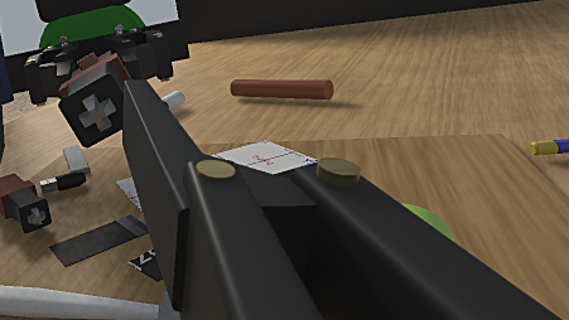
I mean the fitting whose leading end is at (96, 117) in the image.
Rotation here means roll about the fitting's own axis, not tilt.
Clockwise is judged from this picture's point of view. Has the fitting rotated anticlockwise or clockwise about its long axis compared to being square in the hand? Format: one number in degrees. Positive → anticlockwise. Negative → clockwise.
19
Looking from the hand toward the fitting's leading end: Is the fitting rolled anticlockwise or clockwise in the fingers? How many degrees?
clockwise, 19 deg
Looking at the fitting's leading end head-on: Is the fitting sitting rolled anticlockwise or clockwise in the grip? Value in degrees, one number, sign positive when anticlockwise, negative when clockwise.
19
